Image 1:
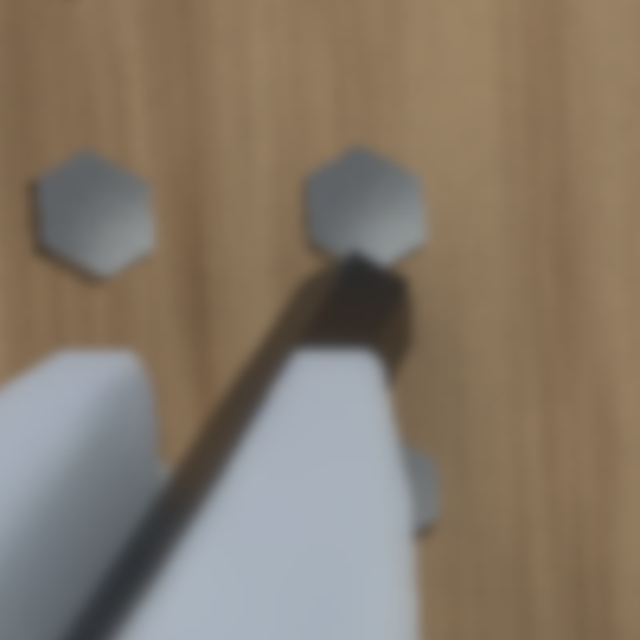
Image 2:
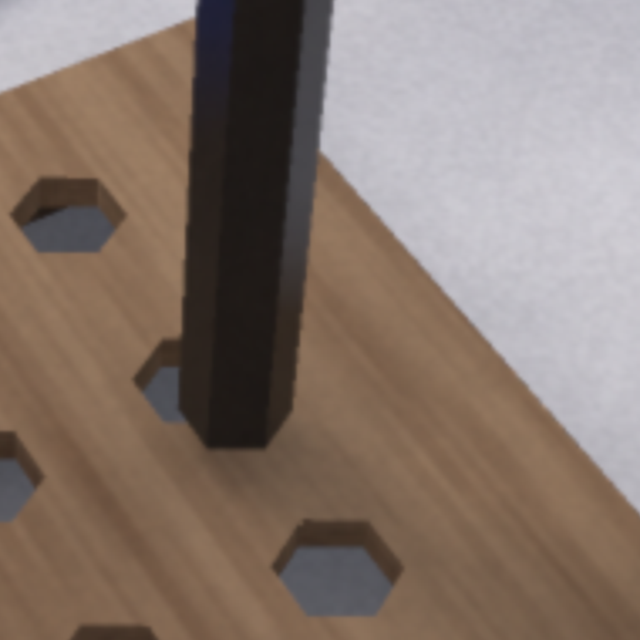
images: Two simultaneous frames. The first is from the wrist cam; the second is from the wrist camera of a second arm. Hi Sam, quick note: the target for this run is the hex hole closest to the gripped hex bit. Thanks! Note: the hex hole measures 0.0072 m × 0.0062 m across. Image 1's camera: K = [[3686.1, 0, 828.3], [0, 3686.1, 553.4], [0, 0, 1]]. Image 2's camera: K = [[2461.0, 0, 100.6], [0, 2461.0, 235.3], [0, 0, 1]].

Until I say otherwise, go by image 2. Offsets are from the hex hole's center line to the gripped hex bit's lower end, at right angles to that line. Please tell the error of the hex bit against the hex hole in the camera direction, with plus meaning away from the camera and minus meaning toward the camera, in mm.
-3.9 mm
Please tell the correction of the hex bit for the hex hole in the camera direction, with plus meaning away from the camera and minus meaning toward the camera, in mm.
+3.9 mm
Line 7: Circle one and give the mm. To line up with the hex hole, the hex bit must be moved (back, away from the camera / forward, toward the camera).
Back, away from the camera, 3.9 mm
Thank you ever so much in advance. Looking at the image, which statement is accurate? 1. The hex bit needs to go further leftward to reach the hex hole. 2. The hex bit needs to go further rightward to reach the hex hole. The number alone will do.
1
